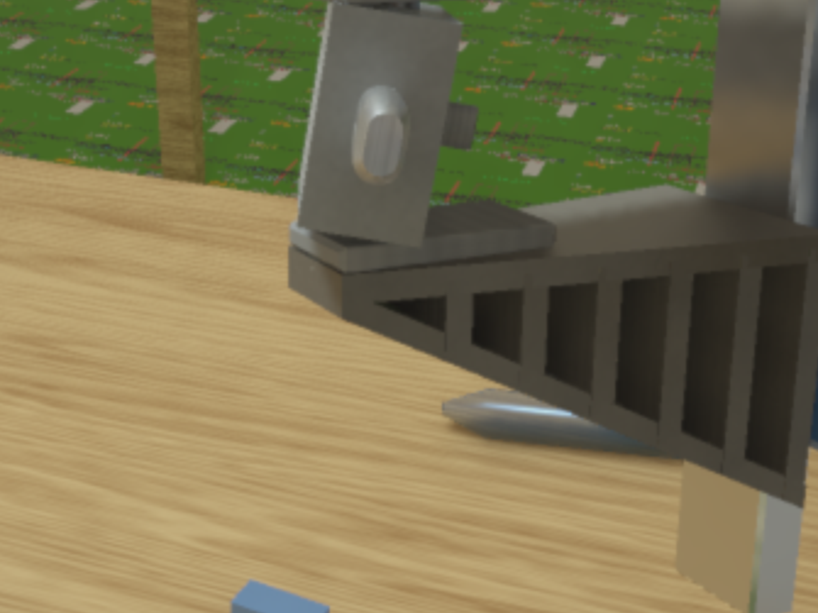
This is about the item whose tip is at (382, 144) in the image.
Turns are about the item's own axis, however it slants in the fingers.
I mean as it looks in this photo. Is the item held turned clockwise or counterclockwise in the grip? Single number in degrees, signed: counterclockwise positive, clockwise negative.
-10

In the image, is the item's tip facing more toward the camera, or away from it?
Toward

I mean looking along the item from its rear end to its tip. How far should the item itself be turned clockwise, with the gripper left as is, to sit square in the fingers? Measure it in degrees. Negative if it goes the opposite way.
10
